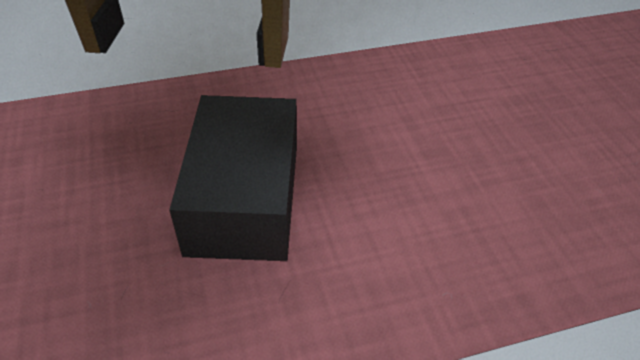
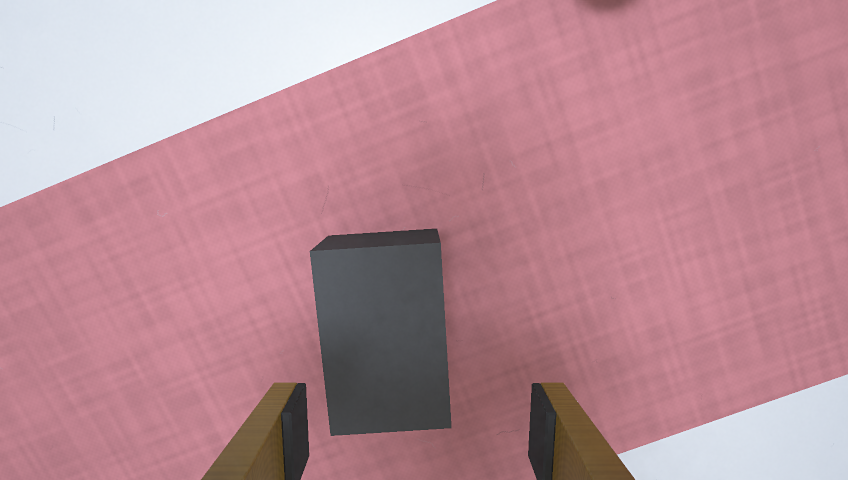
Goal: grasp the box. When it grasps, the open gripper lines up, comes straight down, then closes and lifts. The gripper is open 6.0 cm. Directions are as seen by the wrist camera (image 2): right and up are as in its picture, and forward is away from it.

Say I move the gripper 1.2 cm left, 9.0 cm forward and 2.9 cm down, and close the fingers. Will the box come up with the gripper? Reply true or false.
true

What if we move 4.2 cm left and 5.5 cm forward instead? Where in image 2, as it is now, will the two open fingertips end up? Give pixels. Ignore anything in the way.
(237, 363) and (389, 363)
